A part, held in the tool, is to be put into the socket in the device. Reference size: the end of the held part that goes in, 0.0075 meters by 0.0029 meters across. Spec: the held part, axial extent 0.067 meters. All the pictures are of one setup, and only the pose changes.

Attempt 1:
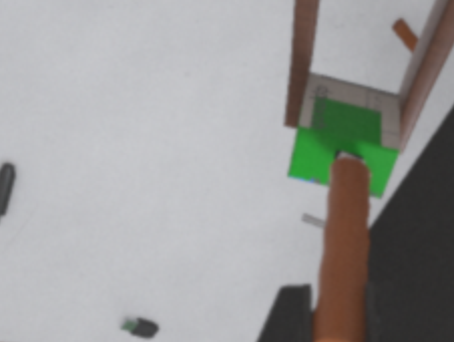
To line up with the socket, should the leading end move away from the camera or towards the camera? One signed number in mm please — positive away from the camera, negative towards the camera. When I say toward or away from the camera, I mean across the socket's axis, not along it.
1.5

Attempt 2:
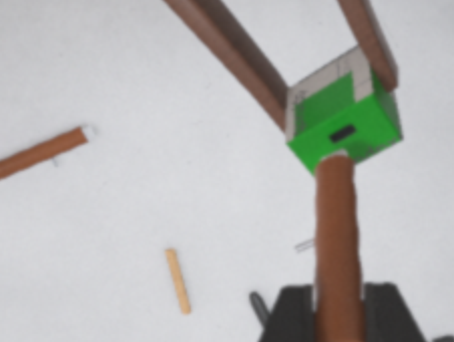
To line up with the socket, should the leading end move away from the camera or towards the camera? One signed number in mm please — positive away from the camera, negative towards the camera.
-2.6

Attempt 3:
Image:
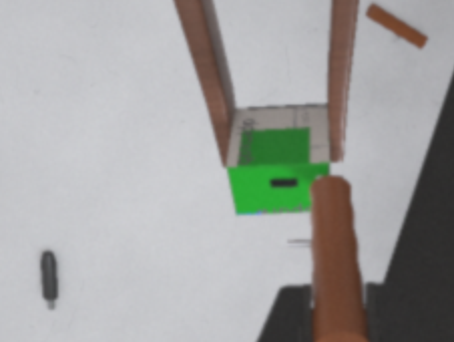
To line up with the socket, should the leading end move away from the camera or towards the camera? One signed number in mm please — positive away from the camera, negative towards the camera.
1.7

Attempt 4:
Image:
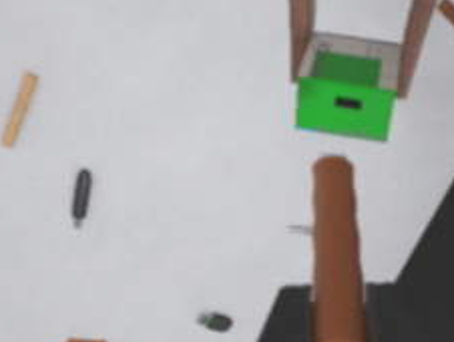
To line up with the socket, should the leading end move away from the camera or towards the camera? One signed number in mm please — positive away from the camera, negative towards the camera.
-4.6

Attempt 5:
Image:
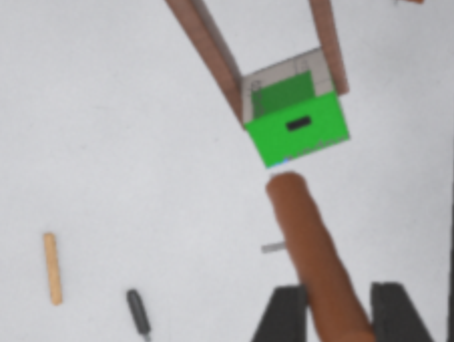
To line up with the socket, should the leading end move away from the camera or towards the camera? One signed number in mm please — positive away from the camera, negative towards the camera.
-1.9

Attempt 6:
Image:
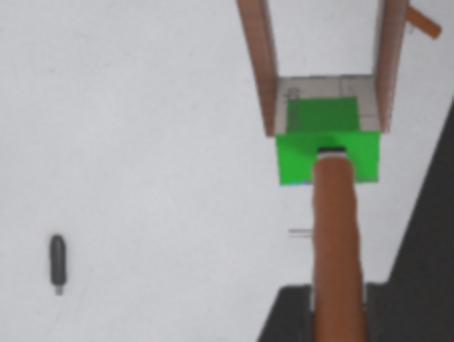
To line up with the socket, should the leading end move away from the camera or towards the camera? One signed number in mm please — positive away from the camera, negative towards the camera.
0.0

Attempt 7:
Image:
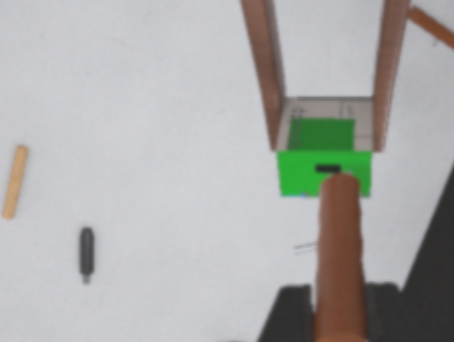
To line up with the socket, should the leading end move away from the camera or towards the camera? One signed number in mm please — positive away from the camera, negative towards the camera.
6.6

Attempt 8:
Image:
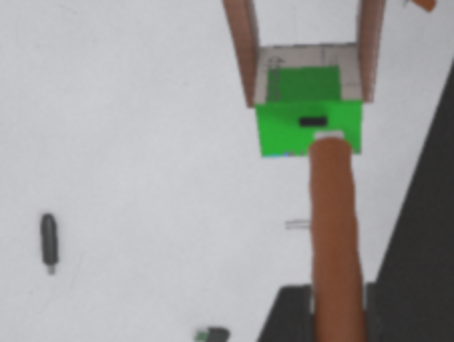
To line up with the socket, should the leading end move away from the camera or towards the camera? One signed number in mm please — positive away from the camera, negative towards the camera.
-0.2
